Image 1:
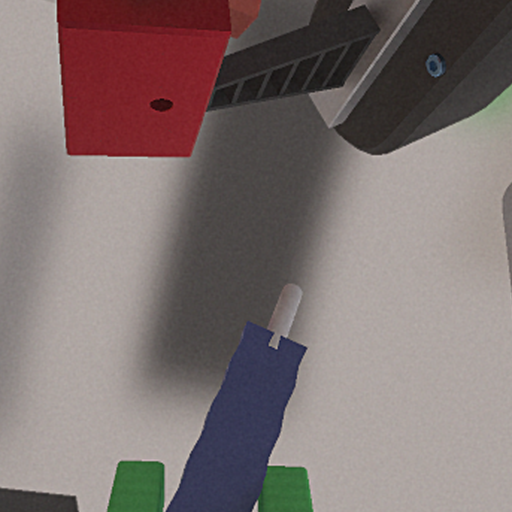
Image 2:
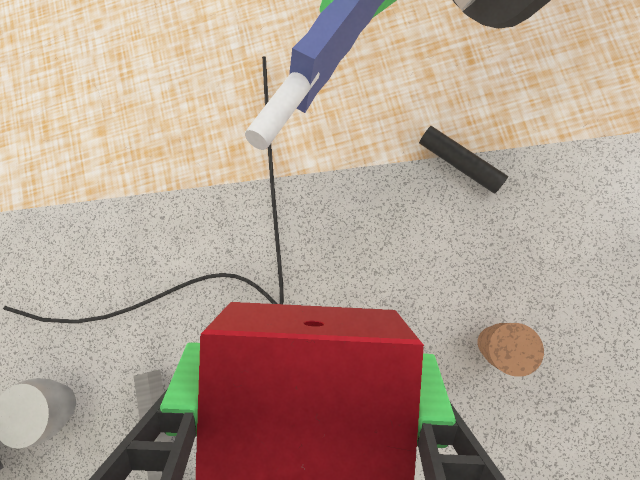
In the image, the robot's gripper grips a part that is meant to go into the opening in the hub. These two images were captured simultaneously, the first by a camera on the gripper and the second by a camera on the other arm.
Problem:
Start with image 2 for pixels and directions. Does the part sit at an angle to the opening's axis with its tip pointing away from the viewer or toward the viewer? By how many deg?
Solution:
Toward, 31°

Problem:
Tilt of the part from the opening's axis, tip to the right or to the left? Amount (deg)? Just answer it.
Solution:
Left, 26°

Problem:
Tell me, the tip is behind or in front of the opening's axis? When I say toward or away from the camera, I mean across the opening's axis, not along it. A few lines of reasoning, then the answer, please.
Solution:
Image 2: tip at [256, 140], opening at [313, 323]
Image 1: tip at [292, 291], opening at [161, 105]
Let g be the gap along the axis, d the offset away from image 2's camera, and s the offset to the right in image 2
s ≈ -10.5 mm
In image 2 it looks 23.7 mm out along the axis: 0.97 g + 0.26 d + 0.02 s = 23.7
In image 1 it looks 20.9 mm across the axis (right is positive): -1.0 d + 0.09 s = 20.9
Solving: g = 30.5 mm, d = -21.8 mm
Answer: In front
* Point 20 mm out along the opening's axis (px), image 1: [169, 217]
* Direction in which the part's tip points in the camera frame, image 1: [0.30, -0.65, 0.70]
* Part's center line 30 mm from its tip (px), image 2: [349, 16]
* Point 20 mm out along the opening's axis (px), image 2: [319, 219]
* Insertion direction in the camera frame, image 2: [-0.05, 1.00, 0.07]
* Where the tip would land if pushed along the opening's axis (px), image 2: [246, 362]
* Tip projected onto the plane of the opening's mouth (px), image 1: [274, 136]

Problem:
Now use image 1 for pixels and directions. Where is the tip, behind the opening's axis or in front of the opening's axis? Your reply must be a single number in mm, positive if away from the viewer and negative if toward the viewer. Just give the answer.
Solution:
14.4

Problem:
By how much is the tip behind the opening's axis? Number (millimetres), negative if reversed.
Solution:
14.4
